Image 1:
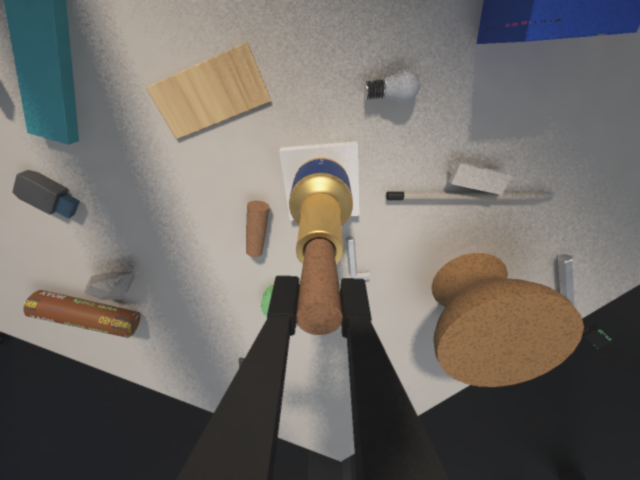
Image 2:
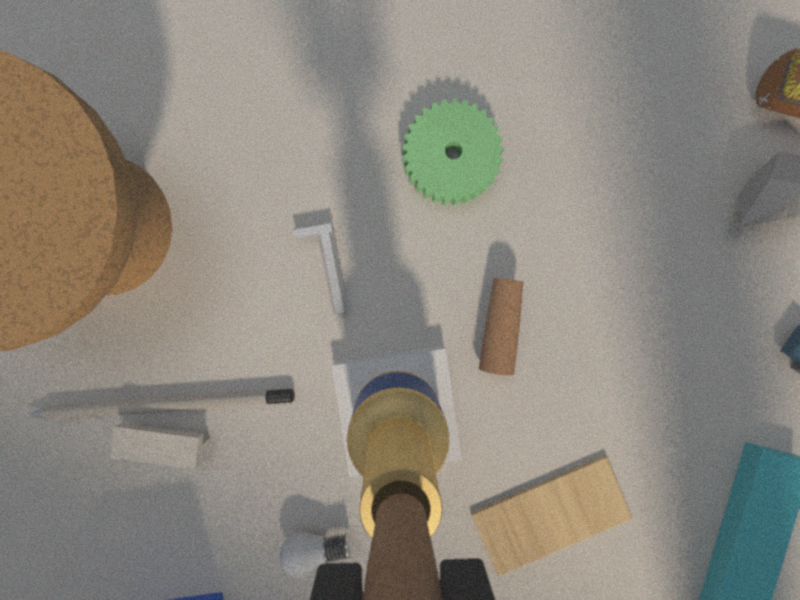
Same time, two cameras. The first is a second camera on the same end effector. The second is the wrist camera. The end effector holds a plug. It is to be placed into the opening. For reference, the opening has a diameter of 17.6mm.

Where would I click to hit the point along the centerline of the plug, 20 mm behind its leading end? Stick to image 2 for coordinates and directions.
(401, 561)
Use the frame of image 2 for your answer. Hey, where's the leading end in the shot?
(401, 518)
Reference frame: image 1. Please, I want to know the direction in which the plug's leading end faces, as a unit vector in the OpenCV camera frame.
[0.00, -0.53, 0.85]
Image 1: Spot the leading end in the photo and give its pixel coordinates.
(319, 250)
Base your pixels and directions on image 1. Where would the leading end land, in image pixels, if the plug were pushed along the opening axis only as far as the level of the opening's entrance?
(319, 249)
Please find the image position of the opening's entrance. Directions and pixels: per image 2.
(400, 509)
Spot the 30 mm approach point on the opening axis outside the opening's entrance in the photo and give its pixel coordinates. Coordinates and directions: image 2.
(403, 578)
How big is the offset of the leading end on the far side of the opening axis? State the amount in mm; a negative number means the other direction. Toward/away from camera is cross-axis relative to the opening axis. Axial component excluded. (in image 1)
-1.6
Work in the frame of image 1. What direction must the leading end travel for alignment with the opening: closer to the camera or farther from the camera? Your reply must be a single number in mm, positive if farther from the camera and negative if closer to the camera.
1.6
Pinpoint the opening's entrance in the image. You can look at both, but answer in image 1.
(319, 251)
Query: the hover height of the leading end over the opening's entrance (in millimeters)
1.6
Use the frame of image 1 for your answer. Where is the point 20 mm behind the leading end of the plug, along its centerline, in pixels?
(319, 275)
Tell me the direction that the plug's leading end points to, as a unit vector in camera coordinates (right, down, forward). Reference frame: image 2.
[0.00, -0.05, 1.00]
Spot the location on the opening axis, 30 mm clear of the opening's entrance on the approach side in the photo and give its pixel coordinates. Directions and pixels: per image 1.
(318, 290)
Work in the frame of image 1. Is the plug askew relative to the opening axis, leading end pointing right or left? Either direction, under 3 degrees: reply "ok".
ok
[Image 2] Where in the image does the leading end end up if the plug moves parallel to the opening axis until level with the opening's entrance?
(401, 515)
